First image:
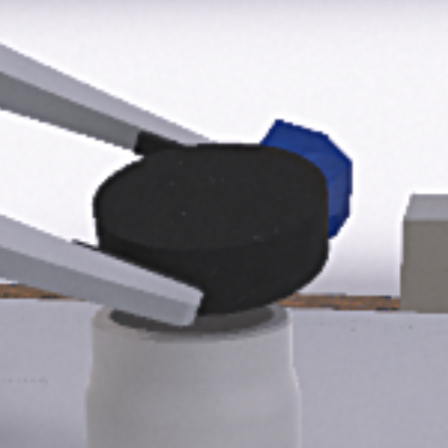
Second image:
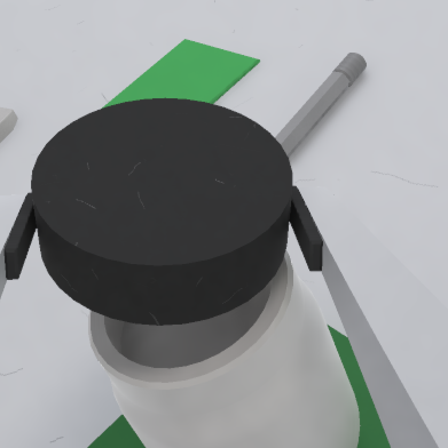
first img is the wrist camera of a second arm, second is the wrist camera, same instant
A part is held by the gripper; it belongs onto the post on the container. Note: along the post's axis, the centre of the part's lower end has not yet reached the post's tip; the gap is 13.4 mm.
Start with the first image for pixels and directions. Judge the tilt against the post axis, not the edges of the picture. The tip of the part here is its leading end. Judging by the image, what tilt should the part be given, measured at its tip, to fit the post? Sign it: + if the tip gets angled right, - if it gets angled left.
-4°
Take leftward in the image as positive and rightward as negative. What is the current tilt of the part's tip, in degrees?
-4°
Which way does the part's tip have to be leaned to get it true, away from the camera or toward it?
Toward
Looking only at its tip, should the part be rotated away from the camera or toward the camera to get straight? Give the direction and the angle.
Toward the camera, 19°
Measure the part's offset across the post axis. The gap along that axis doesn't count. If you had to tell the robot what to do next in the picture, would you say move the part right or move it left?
I'd say move it left.
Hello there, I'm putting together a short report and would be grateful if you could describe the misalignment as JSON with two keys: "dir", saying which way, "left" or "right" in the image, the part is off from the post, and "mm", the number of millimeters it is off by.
{"dir": "right", "mm": 5.2}
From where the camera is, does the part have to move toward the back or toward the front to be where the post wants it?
back
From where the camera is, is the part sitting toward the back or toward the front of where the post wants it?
front
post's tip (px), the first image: (191, 313)
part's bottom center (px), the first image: (214, 255)
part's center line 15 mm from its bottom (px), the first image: (209, 194)
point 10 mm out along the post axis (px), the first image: (191, 269)
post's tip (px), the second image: (186, 291)
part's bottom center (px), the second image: (163, 230)
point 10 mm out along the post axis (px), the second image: (169, 260)
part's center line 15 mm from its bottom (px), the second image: (161, 173)
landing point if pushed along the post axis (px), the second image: (185, 272)
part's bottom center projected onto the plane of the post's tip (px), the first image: (214, 314)
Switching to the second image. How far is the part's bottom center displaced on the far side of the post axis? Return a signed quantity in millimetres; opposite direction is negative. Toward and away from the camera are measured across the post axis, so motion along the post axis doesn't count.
+5.1
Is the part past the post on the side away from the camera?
Yes
